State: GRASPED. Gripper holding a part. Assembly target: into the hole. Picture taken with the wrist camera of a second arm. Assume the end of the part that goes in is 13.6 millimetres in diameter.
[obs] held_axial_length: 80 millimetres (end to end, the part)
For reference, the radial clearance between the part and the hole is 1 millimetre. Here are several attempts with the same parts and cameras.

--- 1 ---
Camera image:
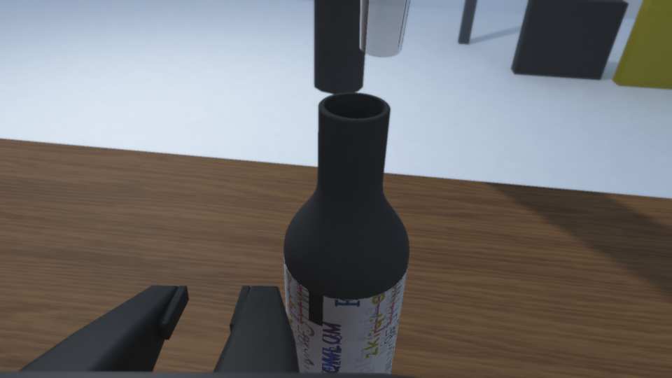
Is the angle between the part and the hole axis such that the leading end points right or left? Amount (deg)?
left, 1°
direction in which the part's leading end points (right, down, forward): [-0.02, 0.72, 0.69]

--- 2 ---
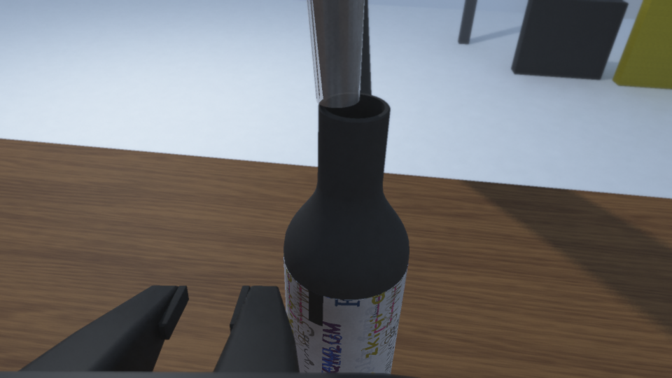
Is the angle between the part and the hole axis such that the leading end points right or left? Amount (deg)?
right, 3°
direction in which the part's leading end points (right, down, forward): [0.03, 0.85, 0.53]
